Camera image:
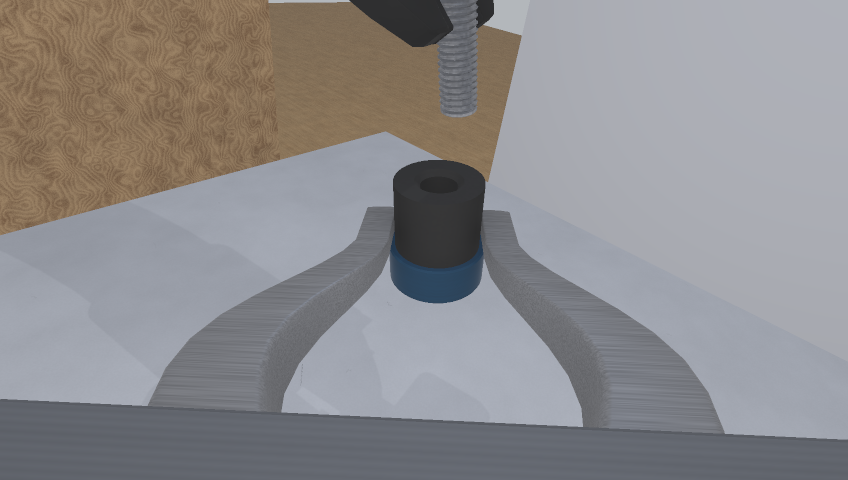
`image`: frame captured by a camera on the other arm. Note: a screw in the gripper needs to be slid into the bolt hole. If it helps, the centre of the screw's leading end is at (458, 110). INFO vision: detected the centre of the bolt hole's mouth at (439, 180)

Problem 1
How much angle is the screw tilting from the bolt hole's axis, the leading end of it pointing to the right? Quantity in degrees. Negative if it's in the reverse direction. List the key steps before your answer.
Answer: Leading end at (458, 110)
20 mm back along its center line: (456, 5)
If it were straight, that would be at (465, 3)
The difference has a component of 8.6 px to the left
At about 5.48 px/mm, that's 8.6 / 5.48 = 1.6 mm
Its back end leans asin(1.6 / 20) = 5° that way, so its leading end points to the right
So: 5
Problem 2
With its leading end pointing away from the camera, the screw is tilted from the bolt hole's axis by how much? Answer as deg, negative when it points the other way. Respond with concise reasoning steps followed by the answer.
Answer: If it were straight, the screw would be seen about 70° from end-on
It's seen about 66° from end-on
Its back end leans 70 - 66 = 4° nearer to the camera, so its leading end points further from the camera
So: 4
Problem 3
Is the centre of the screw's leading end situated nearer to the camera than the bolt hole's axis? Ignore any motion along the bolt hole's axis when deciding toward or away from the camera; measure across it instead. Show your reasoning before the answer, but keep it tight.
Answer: Leading end at (458, 110), bolt hole at (439, 180)
Gap along the axis ≈ 15.3 mm
Pushed straight in, it lands at (454, 174)
Its miss has a component of 6.2 px further from the camera
Scale that way ≈ 2.09 px/mm
Offset = 6.2 / 2.09 = 3.0 mm
So: no
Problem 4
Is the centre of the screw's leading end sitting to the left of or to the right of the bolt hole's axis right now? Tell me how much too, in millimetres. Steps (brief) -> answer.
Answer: Leading end at (458, 110), bolt hole at (439, 180)
Gap along the axis ≈ 15.3 mm
Pushed straight in, it lands at (454, 174)
Its miss has a component of 15.3 px to the right
Scale that way ≈ 4.37 px/mm
Offset = 15.3 / 4.37 = 3.5 mm
So: 3.5 mm right
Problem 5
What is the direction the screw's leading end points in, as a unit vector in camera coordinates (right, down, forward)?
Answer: [0.07, 0.76, 0.64]
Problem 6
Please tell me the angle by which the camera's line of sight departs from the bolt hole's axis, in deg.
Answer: 61
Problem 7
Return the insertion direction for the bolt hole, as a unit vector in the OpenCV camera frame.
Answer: [-0.01, 0.80, 0.59]
